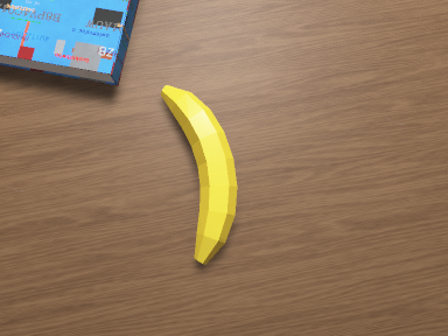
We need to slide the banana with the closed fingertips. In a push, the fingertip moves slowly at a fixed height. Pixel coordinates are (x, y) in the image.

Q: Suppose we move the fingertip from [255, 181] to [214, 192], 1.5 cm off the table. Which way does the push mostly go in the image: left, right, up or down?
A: left

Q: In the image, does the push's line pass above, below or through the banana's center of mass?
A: Below it

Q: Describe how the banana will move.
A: It slides, and turns clockwise by about 20° (seen from above).
